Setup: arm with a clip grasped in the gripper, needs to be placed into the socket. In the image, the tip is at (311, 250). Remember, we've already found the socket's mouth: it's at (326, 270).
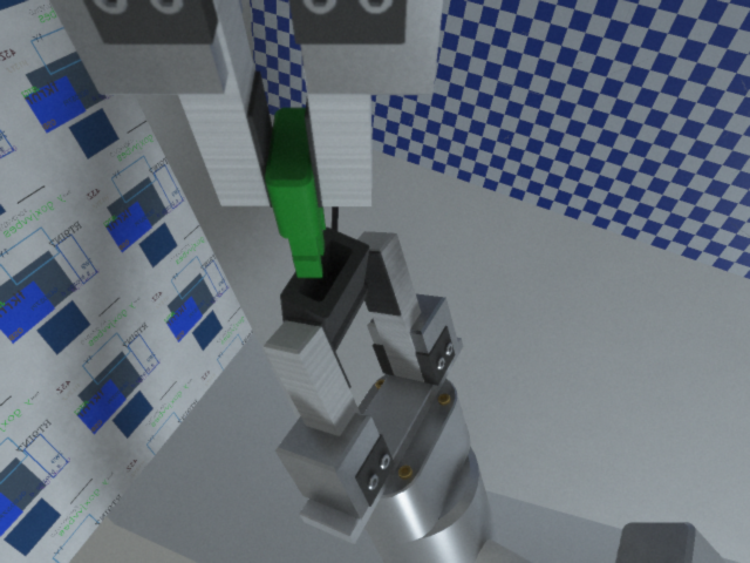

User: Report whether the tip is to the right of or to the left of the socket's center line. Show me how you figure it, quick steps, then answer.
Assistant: Tip at (311, 250), socket at (326, 270)
Gap along the axis ≈ 7.1 mm
Pushed straight in, it lands at (311, 263)
Its miss has a component of 14.5 px left
Scale that way ≈ 3.36 px/mm
Offset = 14.5 / 3.36 = 4.3 mm
Final answer: left

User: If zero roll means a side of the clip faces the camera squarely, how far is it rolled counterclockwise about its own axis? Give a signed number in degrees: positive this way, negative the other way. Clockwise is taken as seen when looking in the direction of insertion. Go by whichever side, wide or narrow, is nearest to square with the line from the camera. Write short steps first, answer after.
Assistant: Across its tip, its midline runs from (299, 250) to (324, 250)
Square to the camera, that would run from (299, 252) to (323, 247)
So it's rolled about 12° clockwise
Final answer: -12

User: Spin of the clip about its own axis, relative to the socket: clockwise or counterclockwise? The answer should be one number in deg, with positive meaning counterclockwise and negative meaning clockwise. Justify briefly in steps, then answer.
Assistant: Across its tip, its midline runs from (299, 250) to (324, 250)
Matched to the socket, that would run from (301, 245) to (322, 254)
So it's rolled about 24° counterclockwise
Final answer: 24

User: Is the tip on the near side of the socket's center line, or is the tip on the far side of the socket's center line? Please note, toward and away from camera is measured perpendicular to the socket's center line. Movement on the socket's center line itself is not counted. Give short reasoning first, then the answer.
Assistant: Tip at (311, 250), socket at (326, 270)
Gap along the axis ≈ 7.1 mm
Pushed straight in, it lands at (311, 263)
Its miss has a component of 6.5 px to the far side
Scale that way ≈ 2.82 px/mm
Offset = 6.5 / 2.82 = 2.3 mm
Final answer: far side

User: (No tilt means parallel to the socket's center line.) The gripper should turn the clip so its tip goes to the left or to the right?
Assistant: So the tip goes to the left.
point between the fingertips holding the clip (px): (299, 186)
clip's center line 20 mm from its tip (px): (303, 205)
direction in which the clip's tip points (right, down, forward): [0.01, 0.52, 0.85]
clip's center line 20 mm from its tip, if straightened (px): (311, 205)
